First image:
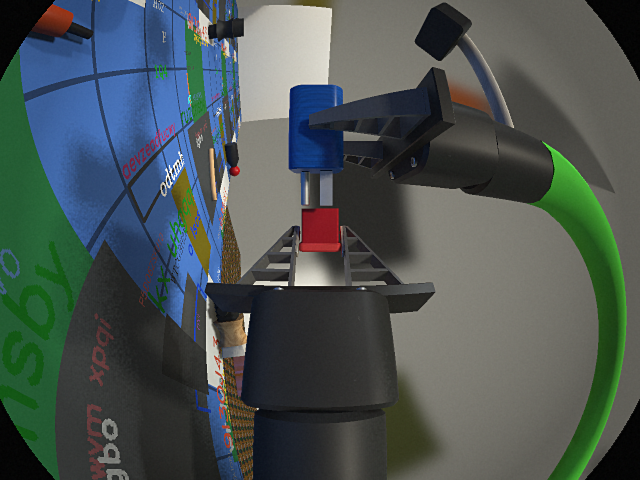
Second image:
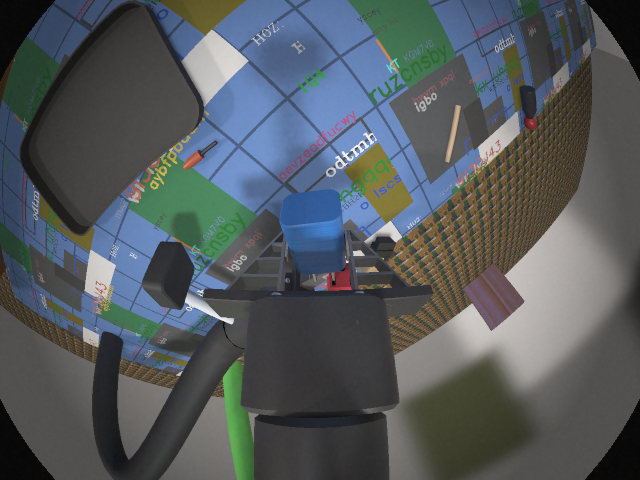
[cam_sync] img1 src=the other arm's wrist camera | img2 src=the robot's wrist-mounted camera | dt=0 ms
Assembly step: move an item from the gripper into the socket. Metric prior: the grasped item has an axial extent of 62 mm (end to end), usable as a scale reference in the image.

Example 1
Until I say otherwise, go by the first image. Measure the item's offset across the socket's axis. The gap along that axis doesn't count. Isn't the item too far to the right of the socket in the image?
No
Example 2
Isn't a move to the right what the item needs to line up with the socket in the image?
Yes
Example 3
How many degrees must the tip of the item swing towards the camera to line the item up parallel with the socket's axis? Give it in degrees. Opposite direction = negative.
8
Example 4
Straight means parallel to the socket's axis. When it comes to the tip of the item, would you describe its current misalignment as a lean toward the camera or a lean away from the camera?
Away
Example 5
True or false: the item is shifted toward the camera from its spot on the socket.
True
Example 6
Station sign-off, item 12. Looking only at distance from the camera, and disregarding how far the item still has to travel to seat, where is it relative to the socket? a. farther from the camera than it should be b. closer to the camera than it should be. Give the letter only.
b
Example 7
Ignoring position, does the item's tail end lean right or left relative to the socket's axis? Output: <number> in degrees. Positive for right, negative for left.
0
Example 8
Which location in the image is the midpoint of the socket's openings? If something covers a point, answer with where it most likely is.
[320, 209]
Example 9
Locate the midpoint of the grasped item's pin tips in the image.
[316, 205]
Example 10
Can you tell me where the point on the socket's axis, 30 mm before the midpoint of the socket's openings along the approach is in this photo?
[320, 160]
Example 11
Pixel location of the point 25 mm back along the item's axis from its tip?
[316, 158]
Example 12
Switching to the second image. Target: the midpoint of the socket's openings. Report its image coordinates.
[342, 274]
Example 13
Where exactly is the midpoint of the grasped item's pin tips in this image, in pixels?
[324, 271]
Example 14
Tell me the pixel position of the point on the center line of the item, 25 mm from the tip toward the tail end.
[319, 250]
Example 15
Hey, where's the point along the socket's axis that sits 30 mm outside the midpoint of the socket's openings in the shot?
[346, 248]
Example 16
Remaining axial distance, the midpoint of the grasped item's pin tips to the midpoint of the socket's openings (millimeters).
1.5 mm
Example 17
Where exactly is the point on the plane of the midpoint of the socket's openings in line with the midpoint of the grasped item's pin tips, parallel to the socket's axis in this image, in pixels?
[324, 272]
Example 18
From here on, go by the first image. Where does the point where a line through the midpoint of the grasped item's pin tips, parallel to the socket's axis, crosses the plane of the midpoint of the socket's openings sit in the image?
[316, 208]
